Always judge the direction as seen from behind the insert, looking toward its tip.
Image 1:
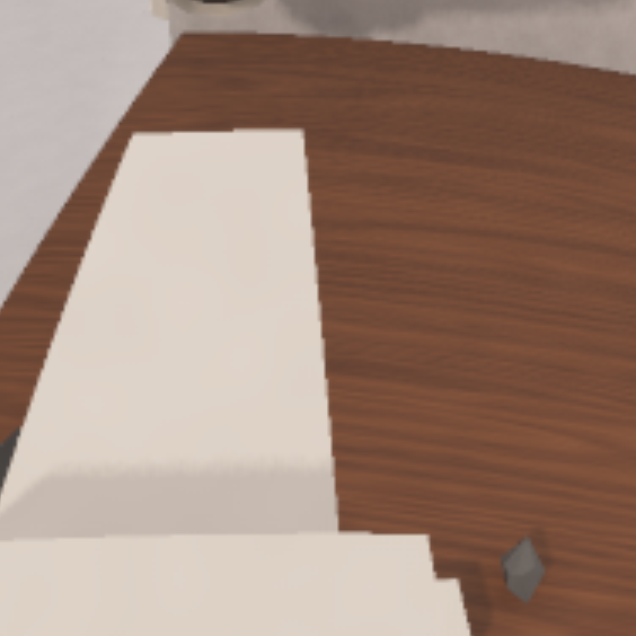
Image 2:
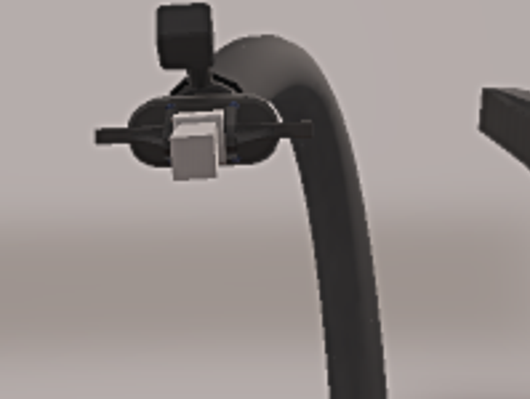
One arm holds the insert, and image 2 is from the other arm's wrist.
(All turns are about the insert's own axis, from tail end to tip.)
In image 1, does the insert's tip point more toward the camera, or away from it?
away
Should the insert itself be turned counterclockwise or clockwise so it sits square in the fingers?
counterclockwise
